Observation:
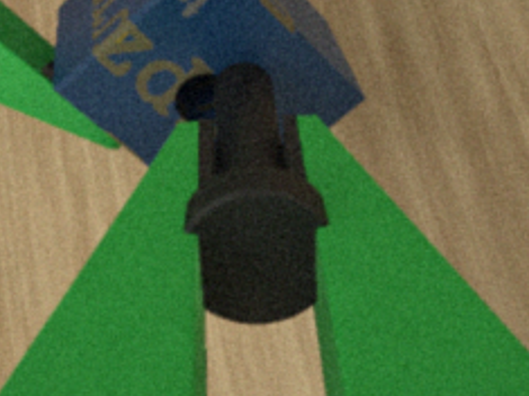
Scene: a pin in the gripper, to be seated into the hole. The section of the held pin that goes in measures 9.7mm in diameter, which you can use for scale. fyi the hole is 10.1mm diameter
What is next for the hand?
Swing the pin's tail end 5 degrees right and 7 degrees away from the camera, pivoting on its tip. Shift the pin 7 mm left and 1 mm away from the camera. Then slide it straight in.
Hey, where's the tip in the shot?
(243, 89)
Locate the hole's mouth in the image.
(204, 99)
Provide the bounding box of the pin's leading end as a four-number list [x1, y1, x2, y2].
[214, 62, 272, 115]
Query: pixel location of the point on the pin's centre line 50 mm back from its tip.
(258, 259)
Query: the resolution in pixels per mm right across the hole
6.0
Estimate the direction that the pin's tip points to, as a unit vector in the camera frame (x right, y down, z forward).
[-0.01, -0.44, 0.90]
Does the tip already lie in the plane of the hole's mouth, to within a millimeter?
Yes
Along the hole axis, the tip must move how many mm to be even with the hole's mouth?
1 mm
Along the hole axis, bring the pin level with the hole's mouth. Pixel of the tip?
(242, 87)
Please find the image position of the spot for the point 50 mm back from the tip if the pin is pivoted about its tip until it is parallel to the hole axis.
(300, 289)
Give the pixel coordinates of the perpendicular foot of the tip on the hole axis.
(204, 102)
